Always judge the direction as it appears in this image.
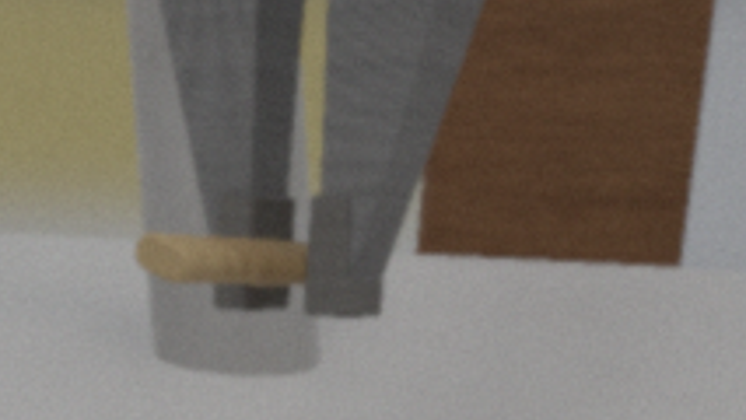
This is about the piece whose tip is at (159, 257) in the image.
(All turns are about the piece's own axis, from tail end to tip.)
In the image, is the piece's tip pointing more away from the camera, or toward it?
Toward
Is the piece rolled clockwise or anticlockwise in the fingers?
Clockwise
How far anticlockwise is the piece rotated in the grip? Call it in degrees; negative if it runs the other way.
-19
